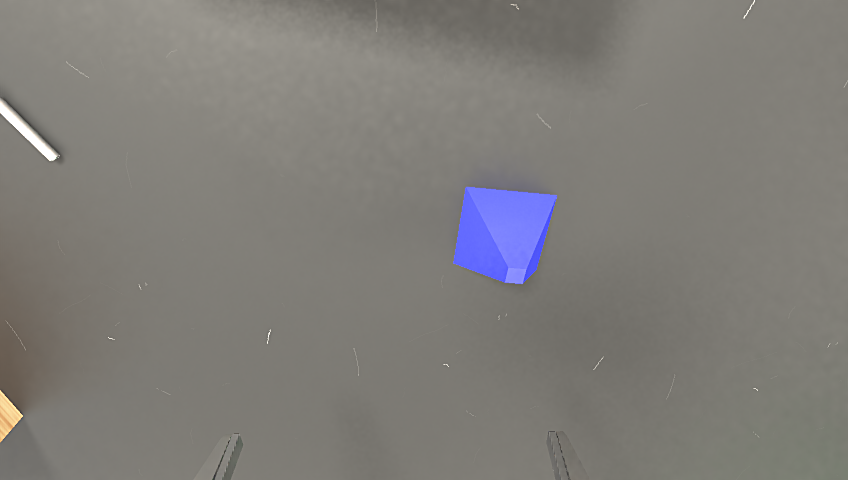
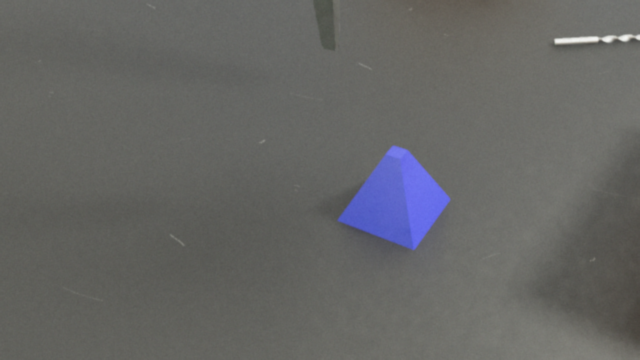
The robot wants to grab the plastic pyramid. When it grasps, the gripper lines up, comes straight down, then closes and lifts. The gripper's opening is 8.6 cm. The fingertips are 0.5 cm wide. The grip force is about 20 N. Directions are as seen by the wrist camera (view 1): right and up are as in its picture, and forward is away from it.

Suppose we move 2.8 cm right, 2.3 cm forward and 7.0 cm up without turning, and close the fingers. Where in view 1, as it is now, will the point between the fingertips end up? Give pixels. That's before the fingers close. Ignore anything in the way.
[482, 195]

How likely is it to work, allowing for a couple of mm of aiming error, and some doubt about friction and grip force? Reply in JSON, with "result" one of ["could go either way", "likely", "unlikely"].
{"result": "unlikely"}
